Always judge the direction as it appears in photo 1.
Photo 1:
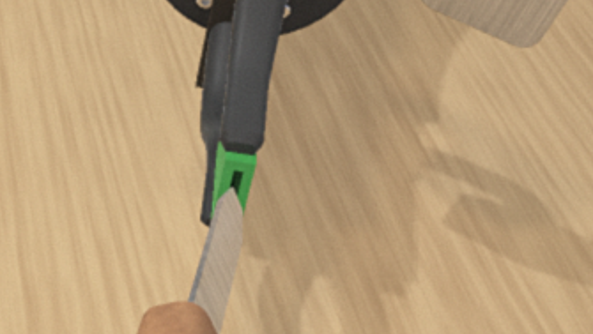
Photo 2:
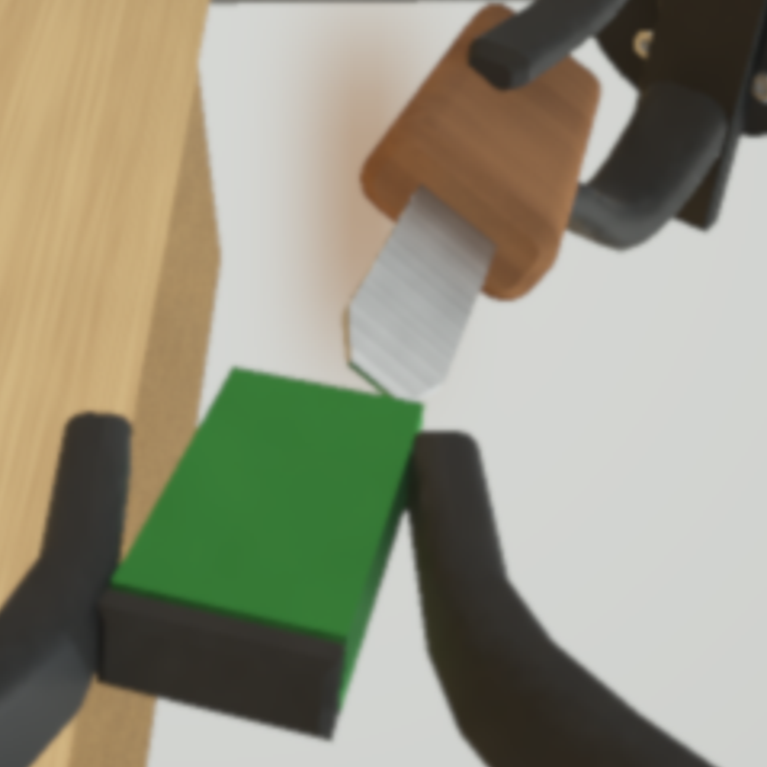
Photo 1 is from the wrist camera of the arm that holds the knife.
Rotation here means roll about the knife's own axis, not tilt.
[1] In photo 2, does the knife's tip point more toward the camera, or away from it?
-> Toward
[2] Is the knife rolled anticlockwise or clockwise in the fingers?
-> Anticlockwise
